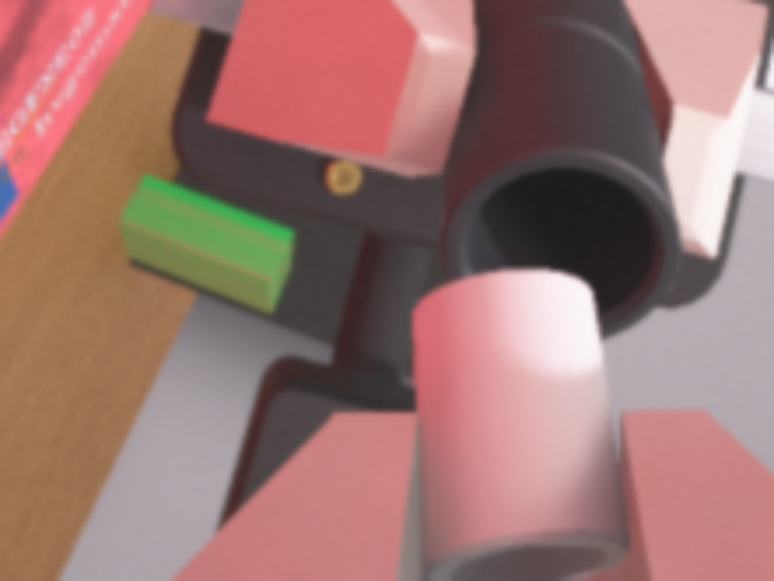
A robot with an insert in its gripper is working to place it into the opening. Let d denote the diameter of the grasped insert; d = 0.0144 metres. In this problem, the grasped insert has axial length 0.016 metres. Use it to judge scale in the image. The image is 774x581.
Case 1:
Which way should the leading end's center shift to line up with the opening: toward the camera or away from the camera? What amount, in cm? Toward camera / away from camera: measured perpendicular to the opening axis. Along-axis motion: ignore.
Away, 0.29 cm
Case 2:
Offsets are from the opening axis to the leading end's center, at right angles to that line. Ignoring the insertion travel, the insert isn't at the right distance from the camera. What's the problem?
It's too close to the camera.
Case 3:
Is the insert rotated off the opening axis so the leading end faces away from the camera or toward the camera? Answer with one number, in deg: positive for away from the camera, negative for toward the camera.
-24.7
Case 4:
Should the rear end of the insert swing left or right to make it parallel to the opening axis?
Left
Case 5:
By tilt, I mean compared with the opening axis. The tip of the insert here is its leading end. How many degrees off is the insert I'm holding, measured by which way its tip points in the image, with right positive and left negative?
-4.7°
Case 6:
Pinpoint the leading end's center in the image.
[503, 309]
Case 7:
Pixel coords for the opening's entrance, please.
[561, 253]
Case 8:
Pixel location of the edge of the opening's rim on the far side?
[564, 329]
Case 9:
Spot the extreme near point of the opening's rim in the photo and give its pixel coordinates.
[558, 173]
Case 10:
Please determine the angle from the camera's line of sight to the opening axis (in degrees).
42.9 degrees
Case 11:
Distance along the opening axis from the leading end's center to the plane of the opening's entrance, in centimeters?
0.88 cm
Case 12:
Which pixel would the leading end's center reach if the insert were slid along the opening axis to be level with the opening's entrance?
[502, 228]
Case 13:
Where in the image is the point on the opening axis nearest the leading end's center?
[568, 336]
